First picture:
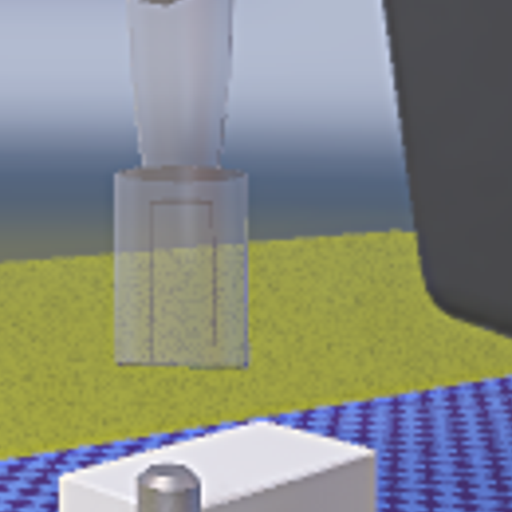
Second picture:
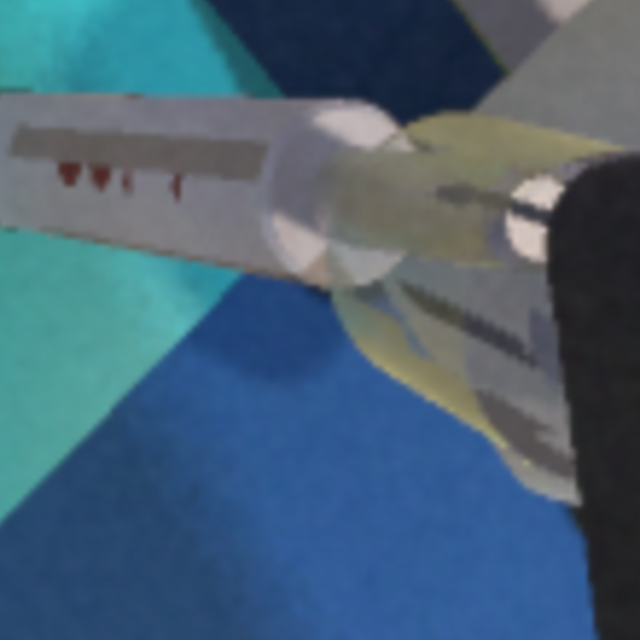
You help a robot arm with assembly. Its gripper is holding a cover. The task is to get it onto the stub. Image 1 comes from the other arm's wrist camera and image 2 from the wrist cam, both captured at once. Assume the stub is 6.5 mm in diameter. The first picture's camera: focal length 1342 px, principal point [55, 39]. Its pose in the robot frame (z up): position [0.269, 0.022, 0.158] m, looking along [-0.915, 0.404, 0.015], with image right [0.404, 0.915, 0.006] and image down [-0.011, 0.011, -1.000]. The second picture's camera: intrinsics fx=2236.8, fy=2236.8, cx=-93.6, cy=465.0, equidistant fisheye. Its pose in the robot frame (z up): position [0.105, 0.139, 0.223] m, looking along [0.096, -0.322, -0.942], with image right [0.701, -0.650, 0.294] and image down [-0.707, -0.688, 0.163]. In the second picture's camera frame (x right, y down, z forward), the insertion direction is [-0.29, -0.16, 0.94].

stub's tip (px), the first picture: [169, 470]
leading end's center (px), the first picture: [182, 366]
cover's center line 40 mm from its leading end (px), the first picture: [180, 3]
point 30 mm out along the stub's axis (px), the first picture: [170, 167]
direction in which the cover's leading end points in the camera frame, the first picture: [-0.02, 0.97, -0.22]
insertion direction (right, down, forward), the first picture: [-0.01, 1.00, -0.02]
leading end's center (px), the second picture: [458, 252]
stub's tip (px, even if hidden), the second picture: [540, 218]
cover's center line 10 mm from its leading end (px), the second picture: [529, 281]
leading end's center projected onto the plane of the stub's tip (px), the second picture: [382, 240]
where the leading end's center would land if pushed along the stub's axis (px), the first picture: [181, 441]

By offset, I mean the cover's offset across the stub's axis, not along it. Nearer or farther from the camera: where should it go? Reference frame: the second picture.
farther

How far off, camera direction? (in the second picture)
10 mm too close to the camera.

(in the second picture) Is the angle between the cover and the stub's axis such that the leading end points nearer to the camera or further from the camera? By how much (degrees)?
further, 11.0 degrees

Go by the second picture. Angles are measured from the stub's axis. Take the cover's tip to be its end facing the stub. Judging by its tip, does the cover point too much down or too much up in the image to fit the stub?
up

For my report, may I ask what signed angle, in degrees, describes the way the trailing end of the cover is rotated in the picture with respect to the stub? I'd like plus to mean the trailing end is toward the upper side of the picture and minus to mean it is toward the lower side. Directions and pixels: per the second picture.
-4.7°

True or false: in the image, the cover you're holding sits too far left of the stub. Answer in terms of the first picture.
False

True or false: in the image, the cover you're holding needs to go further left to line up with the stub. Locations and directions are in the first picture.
True
